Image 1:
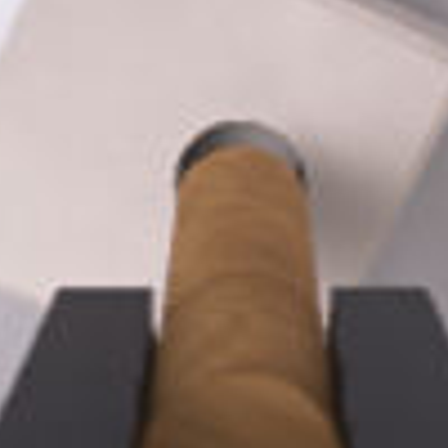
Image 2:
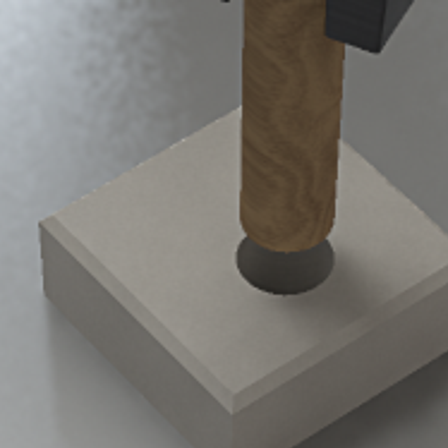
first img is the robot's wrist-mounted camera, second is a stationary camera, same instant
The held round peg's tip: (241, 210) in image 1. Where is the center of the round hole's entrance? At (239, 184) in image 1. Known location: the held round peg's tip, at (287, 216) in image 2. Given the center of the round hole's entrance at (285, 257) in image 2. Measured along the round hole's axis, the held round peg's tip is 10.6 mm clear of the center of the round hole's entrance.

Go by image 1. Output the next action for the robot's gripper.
It's lined up and straight, so slide it straight in.
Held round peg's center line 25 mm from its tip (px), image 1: (241, 276)
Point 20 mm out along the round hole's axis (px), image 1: (239, 231)
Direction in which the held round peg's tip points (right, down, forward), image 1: [0.04, -0.30, 0.95]
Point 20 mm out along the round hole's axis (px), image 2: (288, 176)
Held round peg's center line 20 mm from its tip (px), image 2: (290, 131)
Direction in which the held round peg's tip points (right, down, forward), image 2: [0.02, 0.50, 0.87]
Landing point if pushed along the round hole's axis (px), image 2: (285, 259)
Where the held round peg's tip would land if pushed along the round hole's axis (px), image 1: (241, 186)
